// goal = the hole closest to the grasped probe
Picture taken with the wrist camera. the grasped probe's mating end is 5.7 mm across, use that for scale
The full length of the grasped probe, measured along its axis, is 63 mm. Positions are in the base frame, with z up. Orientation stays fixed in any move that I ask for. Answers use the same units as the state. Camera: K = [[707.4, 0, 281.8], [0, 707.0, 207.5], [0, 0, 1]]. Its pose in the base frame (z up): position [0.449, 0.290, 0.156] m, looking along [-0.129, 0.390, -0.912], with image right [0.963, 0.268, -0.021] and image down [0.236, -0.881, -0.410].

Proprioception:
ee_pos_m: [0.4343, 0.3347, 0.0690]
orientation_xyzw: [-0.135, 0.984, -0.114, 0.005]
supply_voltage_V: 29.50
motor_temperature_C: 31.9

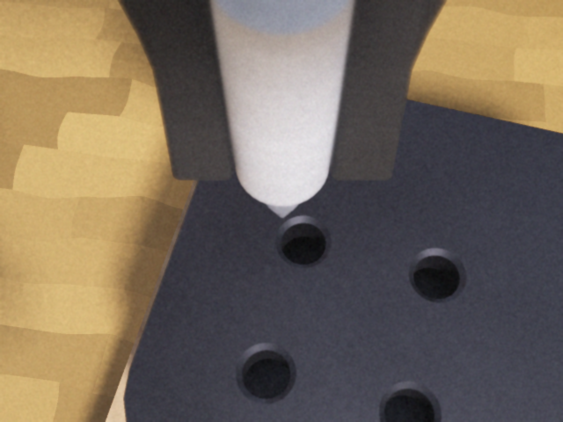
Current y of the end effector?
0.3347 m
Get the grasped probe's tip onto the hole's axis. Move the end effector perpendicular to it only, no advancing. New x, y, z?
[0.4382, 0.3343, 0.0690]
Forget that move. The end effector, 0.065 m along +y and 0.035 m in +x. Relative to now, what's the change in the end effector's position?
[0.0350, 0.0650, 0.0000]
